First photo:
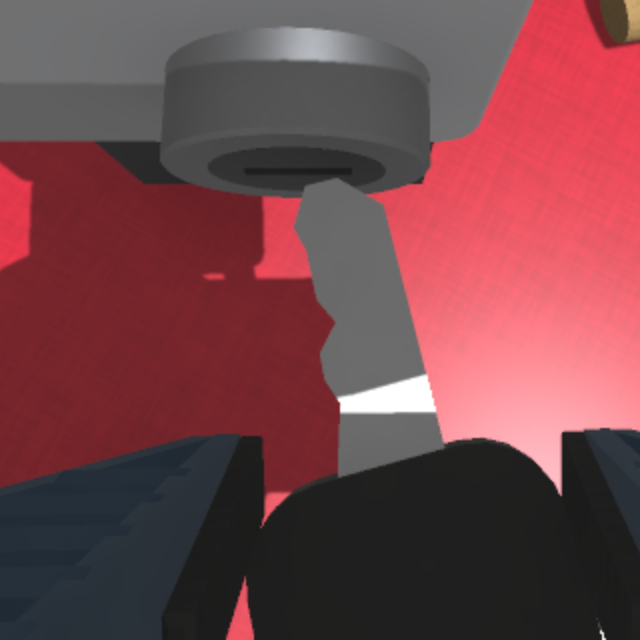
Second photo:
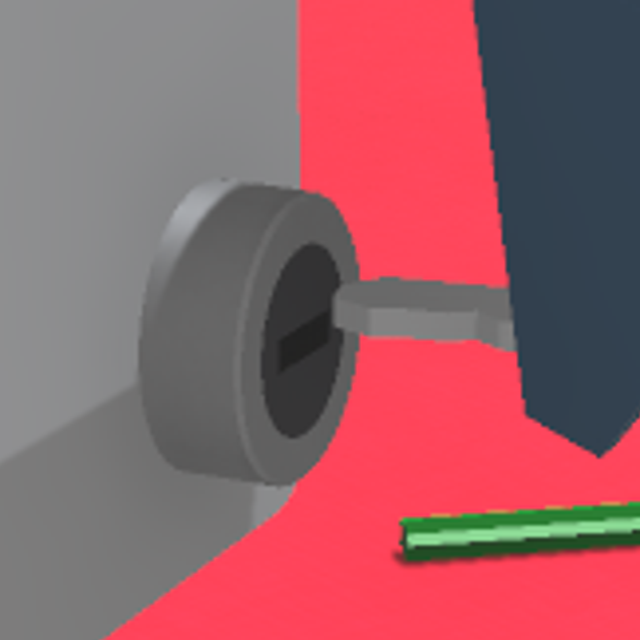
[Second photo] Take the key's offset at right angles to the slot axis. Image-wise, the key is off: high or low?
High
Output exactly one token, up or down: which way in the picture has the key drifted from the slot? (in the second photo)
up
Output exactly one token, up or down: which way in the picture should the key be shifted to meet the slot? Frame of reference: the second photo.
down
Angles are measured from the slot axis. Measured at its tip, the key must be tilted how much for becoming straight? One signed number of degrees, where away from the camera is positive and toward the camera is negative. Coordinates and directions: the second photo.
+13.5°
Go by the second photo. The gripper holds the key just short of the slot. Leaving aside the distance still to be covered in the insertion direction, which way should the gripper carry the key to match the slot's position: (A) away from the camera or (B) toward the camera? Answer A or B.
B
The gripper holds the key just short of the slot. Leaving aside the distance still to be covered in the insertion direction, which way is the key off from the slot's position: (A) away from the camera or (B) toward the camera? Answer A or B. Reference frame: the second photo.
A
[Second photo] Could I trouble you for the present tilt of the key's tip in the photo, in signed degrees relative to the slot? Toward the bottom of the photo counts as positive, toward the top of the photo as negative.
+3.3°
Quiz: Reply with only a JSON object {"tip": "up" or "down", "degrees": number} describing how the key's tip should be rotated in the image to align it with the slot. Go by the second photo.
{"tip": "up", "degrees": 3.3}
